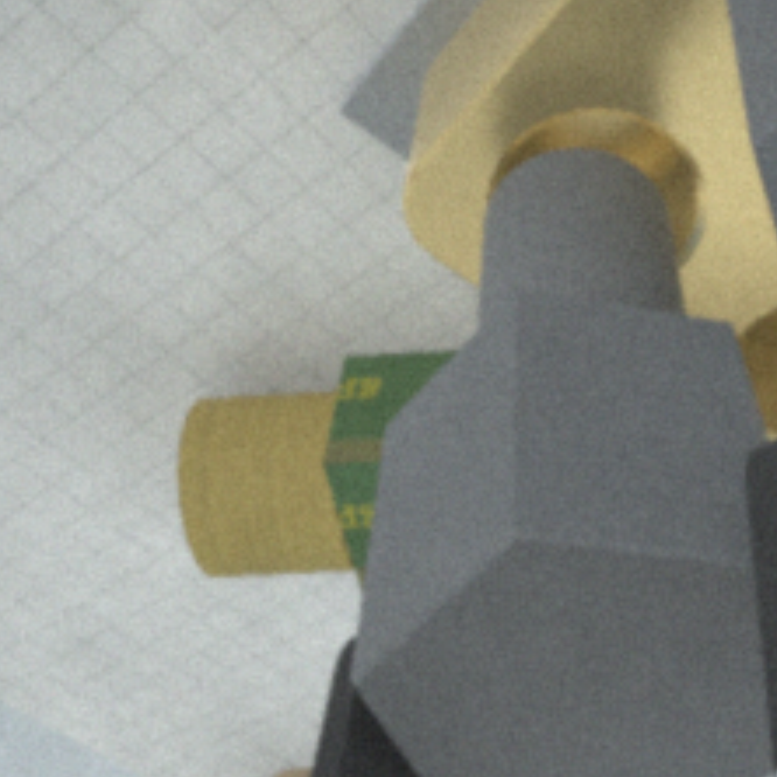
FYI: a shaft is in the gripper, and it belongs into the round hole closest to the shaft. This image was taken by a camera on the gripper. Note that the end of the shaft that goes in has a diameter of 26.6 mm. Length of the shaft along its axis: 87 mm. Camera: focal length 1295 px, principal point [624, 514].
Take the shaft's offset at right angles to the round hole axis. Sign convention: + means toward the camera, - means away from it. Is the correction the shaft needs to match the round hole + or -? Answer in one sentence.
The correction is -.

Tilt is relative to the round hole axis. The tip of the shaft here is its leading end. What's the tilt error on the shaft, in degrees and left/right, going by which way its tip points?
2° left

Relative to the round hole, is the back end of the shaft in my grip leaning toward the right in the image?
Yes

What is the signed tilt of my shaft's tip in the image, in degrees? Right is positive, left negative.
-2°

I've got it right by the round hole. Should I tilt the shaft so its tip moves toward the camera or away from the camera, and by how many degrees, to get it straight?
Tip toward the camera, 5°

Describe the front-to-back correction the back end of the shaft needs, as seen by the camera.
Leaning away from the camera

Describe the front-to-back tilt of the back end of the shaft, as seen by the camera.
Leaning toward the camera

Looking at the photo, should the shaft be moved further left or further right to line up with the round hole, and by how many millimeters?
Further right, 2.9 mm
